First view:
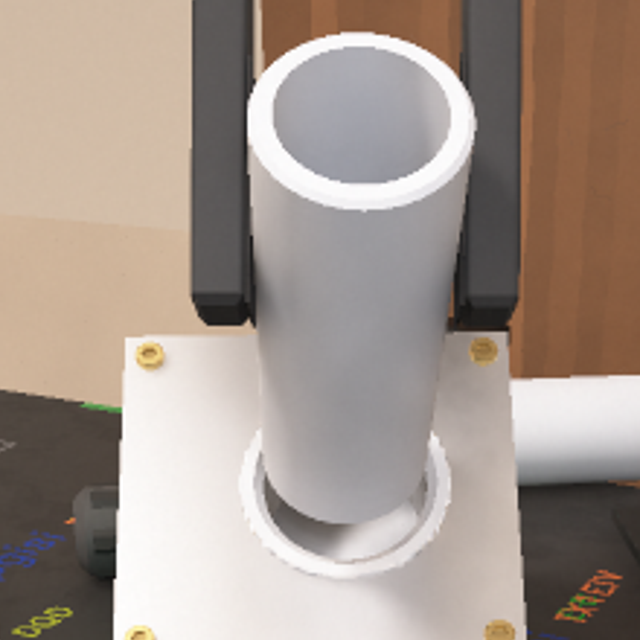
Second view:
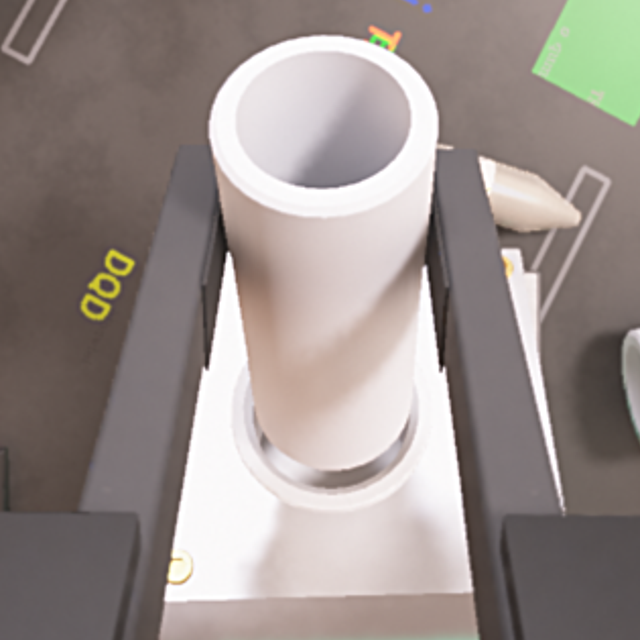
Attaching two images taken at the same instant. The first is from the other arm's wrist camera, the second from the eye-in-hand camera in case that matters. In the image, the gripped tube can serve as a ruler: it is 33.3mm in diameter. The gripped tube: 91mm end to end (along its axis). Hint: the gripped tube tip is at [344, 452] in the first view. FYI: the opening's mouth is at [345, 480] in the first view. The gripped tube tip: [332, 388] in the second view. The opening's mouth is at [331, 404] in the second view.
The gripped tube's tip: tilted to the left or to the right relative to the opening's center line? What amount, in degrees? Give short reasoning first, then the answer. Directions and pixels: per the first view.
Tip at [344, 452]
50 mm back along its center line: [352, 294]
If it were straight, that would be at [344, 303]
The difference has a component of 8.6 px to the right
At about 5.88 px/mm, that's 8.6 / 5.88 = 1.5 mm
Its rear end leans asin(1.5 / 50) = 2° that way, so its tip points to the left
Answer: 2° left
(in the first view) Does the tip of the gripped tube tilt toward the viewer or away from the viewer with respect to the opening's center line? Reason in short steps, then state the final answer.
If it were straight, the gripped tube would be seen about 30° from end-on
It's seen about 32° from end-on
Its rear end leans 32 - 30 = 2° away from the viewer, so its tip points toward the viewer
Answer: toward
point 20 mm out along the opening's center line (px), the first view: [345, 431]
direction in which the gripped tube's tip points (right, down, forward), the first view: [-0.03, 0.38, 0.92]
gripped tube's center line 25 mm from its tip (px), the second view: [330, 331]
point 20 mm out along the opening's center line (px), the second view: [333, 358]
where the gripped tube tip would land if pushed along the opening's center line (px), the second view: [332, 410]
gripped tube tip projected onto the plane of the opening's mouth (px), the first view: [344, 475]
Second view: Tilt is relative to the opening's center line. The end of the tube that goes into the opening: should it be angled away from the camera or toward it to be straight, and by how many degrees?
Toward the camera, 2°
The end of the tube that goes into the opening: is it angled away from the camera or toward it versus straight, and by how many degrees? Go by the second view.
Away from the camera, 2°
